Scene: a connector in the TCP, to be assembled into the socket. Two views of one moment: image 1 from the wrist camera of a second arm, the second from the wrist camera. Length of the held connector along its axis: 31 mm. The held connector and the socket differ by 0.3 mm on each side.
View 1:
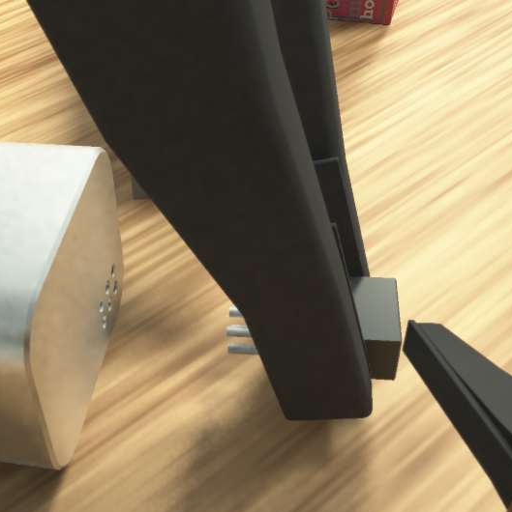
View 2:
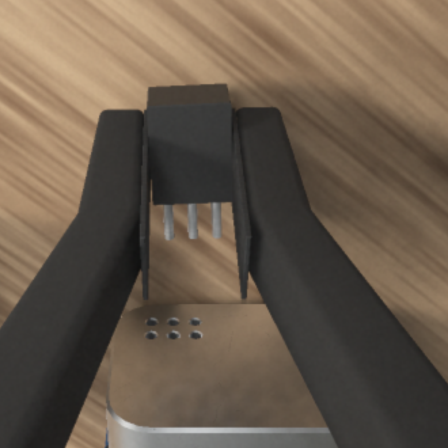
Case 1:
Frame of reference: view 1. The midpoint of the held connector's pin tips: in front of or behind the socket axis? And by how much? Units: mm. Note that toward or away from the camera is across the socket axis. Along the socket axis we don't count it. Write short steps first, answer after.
View 1: tip at [230, 320], socket at [109, 295]
View 2: tip at [192, 230], socket at [173, 328]
Let g be the gap along the axis, d the offset away from view 1's camera, and s the offset downward in view 1
s ≈ 2.7 mm
In view 1 it looks 24.5 mm out along the axis: 0.97 g + 0.24 d = 24.5
In view 2 it looks 4.5 mm across the axis (right is positive): -0.68 d + 0.73 s = 4.5
Solving: g = 26.2 mm, d = -3.7 mm
=> In front, 3.7 mm

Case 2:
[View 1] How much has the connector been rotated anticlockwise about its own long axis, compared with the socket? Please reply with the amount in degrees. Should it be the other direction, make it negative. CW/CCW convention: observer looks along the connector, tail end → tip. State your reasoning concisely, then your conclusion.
Across its tip, its midline runs from [227, 342] to [232, 300]
Matched to the socket, that would run from [227, 342] to [232, 300]
So it's rolled about 0°
=> 0

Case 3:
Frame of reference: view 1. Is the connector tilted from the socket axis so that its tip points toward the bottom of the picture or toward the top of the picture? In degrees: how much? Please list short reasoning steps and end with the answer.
Tip at [230, 320]
30 mm back along its center line: [388, 328]
If it were straight, that would be at [387, 336]
The difference has a component of 8.1 px toward the top of the picture
At about 5.24 px/mm, that's 8.1 / 5.24 = 1.5 mm
Its tail end leans asin(1.5 / 30) = 3° that way, so its tip points toward the bottom of the picture
=> Down, 3 deg

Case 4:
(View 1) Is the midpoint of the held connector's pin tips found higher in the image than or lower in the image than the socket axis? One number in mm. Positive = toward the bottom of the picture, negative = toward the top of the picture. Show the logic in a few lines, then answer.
Tip at [230, 320], socket at [109, 295]
Gap along the axis ≈ 26.1 mm
Pushed straight in, it lands at [103, 308]
Its miss has a component of 13.0 px toward the bottom of the picture
Scale that way ≈ 4.78 px/mm
Offset = 13.0 / 4.78 = 2.7 mm
=> +2.7
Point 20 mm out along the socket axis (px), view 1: [202, 304]
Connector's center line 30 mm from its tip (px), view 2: [188, 101]
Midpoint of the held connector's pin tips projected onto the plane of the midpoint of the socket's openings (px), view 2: [193, 330]

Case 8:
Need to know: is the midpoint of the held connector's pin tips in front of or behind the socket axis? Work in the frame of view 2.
In front

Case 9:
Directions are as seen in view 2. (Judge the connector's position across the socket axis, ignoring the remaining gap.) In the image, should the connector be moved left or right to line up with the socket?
Left
